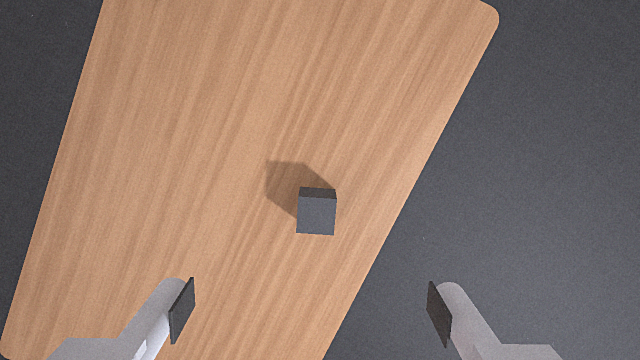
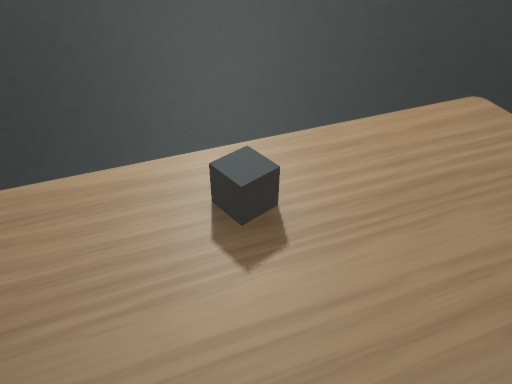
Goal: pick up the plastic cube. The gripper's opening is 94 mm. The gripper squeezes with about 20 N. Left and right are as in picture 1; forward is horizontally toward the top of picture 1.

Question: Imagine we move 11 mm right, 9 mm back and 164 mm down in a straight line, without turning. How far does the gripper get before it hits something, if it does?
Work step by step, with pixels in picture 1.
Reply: Path of the gripper's tip: (311, 293) to (327, 198)
Height above the table: 155 mm to -9 mm
After 156 mm, a finger hits the table at (388, 194).
Answer: About 156 mm
